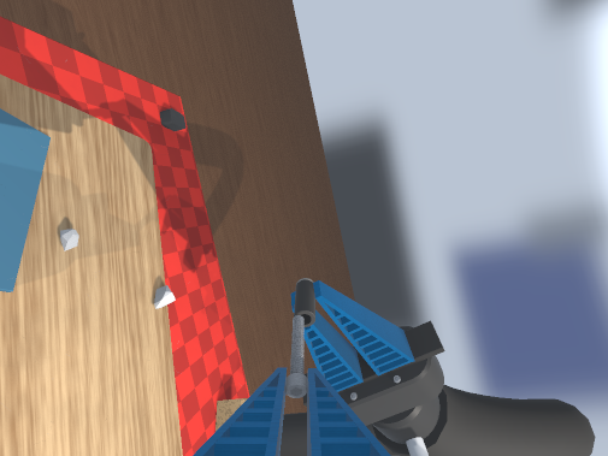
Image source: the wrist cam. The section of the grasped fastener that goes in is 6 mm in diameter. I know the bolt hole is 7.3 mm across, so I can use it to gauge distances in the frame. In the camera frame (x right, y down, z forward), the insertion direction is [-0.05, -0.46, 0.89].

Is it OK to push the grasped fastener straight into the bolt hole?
No. Shift the grasped fastener 3 mm to the right. Then slide it straight in.
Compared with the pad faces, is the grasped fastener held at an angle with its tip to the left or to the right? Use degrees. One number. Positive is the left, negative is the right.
1
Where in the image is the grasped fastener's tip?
[298, 319]
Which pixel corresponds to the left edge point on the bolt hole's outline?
[297, 319]
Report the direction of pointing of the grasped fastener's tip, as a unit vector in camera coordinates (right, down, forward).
[-0.07, -0.46, 0.89]
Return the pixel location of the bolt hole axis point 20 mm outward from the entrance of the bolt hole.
[303, 348]
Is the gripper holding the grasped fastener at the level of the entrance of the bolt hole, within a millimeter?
Yes
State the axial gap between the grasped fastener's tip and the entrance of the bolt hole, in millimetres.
0
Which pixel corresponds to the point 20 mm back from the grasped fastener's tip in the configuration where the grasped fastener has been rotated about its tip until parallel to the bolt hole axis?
[296, 348]
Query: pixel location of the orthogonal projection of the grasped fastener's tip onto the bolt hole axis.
[304, 319]
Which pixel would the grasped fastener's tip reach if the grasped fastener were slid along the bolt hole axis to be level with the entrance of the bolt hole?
[298, 319]
